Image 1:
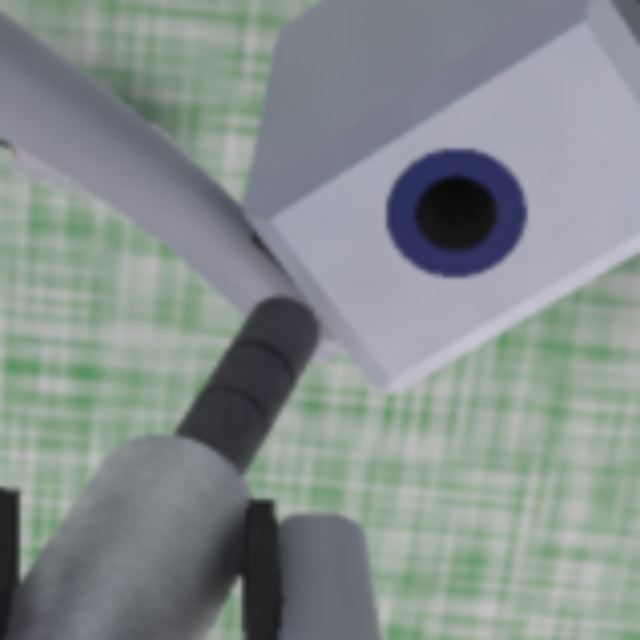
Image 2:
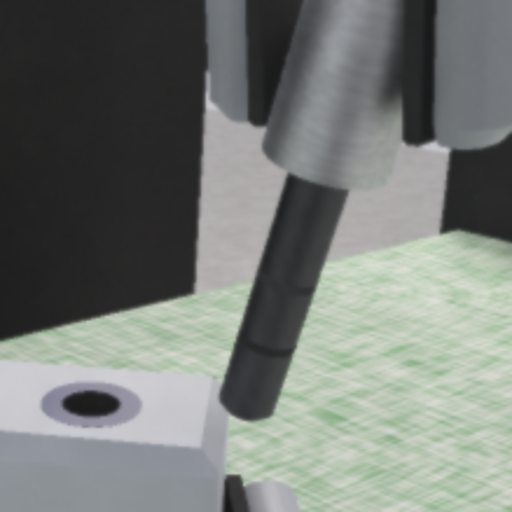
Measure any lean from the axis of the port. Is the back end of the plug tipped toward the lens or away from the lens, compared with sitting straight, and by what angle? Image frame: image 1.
Away from the lens, 3.2°
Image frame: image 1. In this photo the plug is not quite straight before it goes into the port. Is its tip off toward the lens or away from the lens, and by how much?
Toward the lens, 3.2°
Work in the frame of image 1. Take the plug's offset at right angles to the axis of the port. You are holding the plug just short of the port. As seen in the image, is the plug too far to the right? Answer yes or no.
No
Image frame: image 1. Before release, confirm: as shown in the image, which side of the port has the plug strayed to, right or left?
Left
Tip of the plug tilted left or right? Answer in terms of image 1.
Right
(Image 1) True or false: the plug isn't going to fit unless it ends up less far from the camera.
True
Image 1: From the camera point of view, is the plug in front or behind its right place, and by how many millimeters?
Behind, 10.6 mm
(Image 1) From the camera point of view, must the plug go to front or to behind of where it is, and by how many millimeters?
To front, 10.6 mm
